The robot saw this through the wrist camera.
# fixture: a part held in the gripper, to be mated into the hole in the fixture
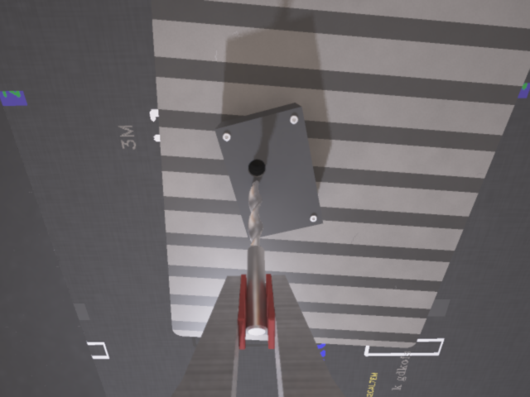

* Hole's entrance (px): [256, 168]
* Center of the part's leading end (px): [255, 185]
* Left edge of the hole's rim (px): [248, 167]
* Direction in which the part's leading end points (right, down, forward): [-0.01, -0.69, 0.72]
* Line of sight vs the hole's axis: 16.6°
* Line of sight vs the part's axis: 40.5°
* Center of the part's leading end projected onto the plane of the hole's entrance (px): [255, 184]
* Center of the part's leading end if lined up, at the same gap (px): [256, 168]
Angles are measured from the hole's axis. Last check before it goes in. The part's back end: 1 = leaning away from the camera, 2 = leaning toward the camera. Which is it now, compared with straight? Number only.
1
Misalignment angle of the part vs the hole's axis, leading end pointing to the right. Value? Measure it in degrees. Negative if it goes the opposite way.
-1.3
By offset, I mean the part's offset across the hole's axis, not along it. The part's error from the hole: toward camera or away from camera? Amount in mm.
Away from camera, 10.3 mm.
